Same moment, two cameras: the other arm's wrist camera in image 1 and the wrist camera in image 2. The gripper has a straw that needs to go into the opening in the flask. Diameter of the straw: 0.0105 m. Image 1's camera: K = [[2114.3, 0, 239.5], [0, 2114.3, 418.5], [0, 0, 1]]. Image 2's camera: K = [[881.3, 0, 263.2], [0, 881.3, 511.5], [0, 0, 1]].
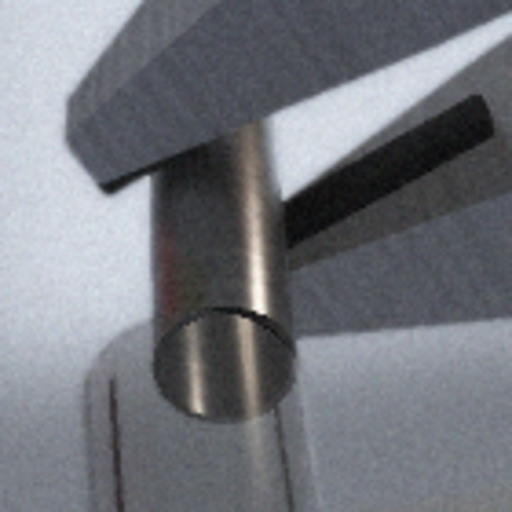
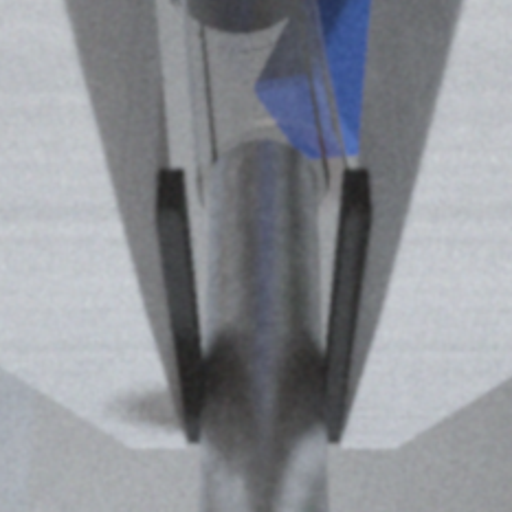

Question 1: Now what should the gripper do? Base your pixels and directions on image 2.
Swing the straw's back end 5° right, pivoting on its tip. Shift the straw 0.8 mm right and 2.4 mm farther from the camera. Then slide it straight in.
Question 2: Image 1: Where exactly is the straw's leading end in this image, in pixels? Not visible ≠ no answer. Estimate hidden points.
[225, 366]
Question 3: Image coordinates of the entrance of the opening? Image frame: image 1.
[192, 391]
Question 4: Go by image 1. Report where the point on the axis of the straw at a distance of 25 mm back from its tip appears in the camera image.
[214, 178]
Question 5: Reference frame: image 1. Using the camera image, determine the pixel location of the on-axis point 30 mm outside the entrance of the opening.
[164, 142]
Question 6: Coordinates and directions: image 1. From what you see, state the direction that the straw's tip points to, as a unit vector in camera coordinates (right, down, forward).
[0.04, 0.62, -0.78]
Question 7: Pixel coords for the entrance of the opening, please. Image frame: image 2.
[272, 185]
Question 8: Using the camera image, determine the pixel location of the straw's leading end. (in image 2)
[263, 183]
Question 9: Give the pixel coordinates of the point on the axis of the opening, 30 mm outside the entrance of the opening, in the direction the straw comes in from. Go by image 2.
[306, 439]
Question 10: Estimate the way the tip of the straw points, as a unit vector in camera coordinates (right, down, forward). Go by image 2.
[0.00, -0.90, 0.44]
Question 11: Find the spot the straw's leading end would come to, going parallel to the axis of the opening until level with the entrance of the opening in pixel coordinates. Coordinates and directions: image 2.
[261, 168]
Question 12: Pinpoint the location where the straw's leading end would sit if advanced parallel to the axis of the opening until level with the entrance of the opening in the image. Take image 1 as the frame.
[228, 386]
